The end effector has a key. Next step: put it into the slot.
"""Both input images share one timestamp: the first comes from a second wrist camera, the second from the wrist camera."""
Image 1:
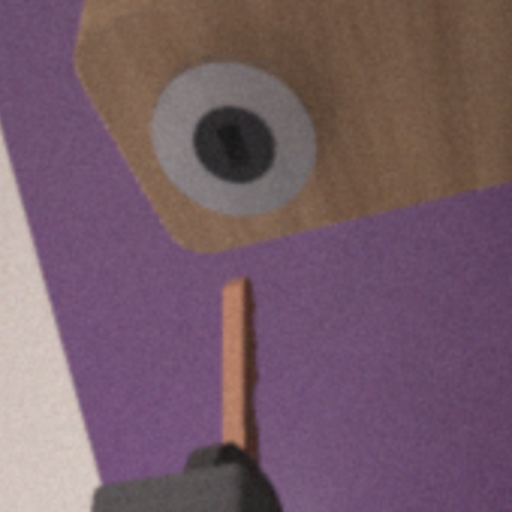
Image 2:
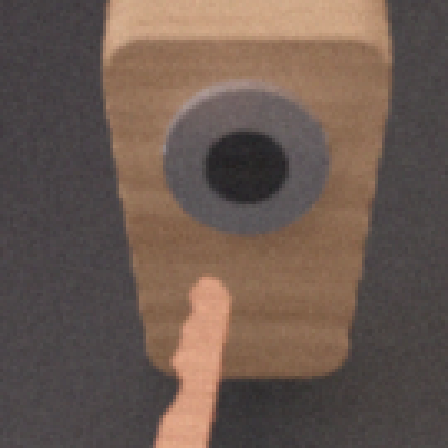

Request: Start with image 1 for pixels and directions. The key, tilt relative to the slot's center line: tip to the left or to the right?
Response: Left
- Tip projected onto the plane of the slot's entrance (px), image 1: (247, 174)

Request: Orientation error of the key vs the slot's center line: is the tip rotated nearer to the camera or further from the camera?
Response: Nearer

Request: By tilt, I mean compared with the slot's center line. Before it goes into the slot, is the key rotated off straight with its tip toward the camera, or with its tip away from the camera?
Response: It's rotated with its tip toward the camera.
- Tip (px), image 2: (210, 285)
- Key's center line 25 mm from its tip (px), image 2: (182, 442)
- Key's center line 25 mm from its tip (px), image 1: (242, 441)
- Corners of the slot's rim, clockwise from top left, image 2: (222, 158), (270, 158), (269, 178), (222, 178)

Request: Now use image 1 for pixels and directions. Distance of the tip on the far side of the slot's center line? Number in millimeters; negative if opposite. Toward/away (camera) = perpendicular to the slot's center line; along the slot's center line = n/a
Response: 4.2

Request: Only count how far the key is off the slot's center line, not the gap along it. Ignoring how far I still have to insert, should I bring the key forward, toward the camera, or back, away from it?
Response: I should bring it forward.
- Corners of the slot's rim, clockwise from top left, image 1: (214, 128), (236, 122), (253, 164), (233, 169)
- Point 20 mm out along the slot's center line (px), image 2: (246, 276)
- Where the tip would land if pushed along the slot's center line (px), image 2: (213, 169)
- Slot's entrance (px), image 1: (234, 146)
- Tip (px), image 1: (240, 282)
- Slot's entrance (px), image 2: (246, 169)
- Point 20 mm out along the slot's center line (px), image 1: (227, 248)
